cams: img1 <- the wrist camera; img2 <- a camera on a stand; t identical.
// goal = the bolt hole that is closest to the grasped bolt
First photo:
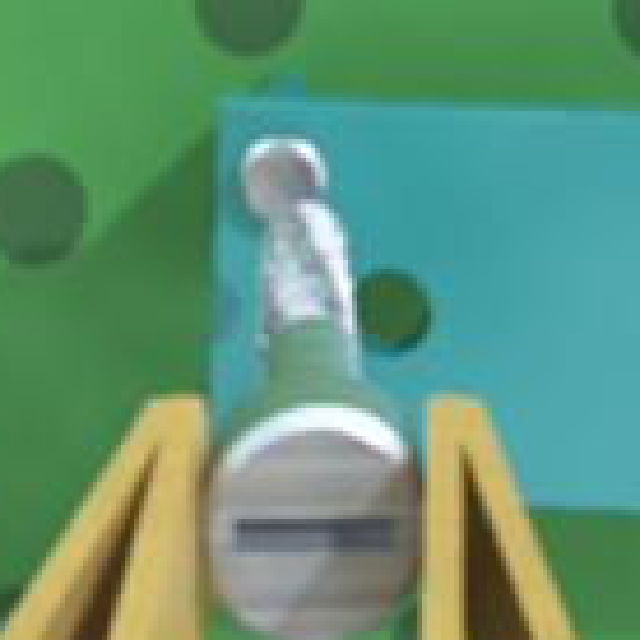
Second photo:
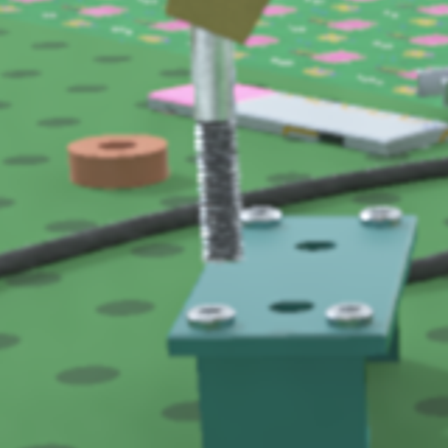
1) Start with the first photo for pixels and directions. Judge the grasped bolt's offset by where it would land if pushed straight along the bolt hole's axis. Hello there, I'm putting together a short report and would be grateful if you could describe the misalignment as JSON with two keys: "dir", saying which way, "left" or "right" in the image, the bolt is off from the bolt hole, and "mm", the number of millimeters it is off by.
{"dir": "left", "mm": 7.2}
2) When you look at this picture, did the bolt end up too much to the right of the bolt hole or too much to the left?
left
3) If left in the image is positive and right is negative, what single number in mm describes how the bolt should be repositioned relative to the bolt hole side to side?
-7.2 mm
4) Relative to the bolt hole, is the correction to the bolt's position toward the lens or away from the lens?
Away from the lens
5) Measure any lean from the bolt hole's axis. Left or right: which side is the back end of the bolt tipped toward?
Right
